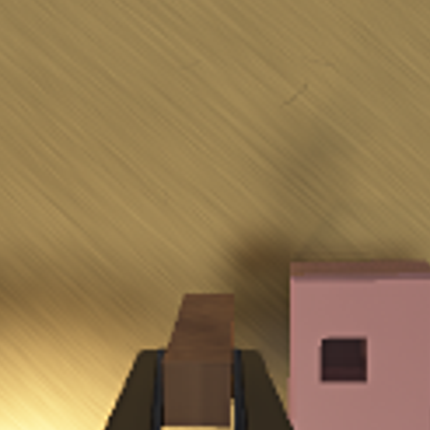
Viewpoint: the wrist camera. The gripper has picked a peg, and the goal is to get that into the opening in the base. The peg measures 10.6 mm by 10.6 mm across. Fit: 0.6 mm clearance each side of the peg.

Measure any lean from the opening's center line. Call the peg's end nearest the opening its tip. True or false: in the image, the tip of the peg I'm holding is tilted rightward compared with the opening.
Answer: False

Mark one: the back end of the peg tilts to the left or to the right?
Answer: right

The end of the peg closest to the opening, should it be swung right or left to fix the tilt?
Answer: It should be swung right.

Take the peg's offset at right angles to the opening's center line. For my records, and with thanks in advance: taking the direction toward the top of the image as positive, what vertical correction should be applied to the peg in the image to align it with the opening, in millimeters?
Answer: -17.1 mm

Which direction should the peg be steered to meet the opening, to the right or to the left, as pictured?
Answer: It should be steered to the right.

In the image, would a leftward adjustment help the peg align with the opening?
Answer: No

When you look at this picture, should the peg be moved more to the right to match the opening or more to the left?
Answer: right

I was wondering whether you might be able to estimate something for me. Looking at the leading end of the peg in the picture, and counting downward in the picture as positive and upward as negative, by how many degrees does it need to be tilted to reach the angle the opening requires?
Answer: +2.8°

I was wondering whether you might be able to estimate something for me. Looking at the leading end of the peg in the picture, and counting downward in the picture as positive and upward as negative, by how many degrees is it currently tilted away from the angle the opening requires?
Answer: -2.8°
